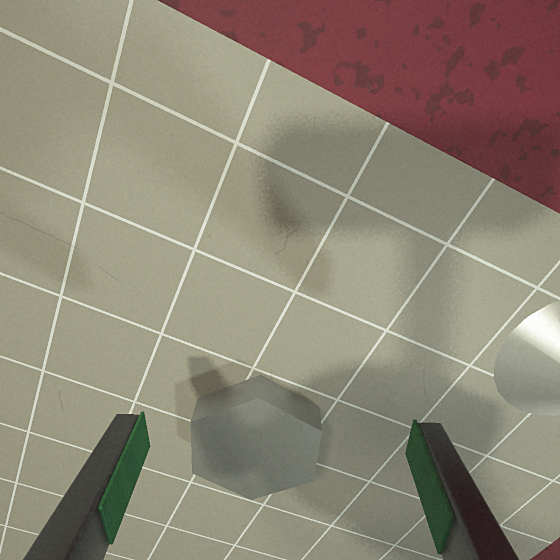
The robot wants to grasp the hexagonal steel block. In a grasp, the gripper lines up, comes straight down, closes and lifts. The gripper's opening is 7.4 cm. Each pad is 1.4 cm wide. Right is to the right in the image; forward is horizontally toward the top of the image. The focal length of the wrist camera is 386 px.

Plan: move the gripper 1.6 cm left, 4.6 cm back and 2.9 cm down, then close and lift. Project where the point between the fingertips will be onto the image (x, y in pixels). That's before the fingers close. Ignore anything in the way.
(240, 458)

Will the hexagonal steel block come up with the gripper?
No.

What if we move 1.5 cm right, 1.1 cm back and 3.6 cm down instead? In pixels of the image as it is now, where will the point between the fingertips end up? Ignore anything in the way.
(318, 378)
